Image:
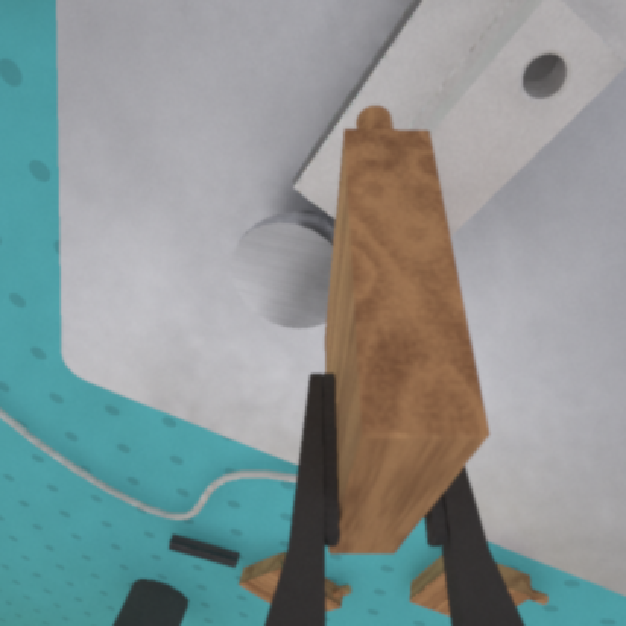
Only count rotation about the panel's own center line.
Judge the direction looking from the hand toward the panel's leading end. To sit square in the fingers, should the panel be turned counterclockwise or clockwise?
counterclockwise
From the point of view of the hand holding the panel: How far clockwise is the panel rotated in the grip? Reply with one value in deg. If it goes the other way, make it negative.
2
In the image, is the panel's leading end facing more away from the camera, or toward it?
away
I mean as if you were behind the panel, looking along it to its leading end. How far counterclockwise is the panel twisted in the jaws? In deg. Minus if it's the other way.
-2
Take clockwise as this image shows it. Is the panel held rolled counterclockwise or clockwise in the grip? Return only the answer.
clockwise
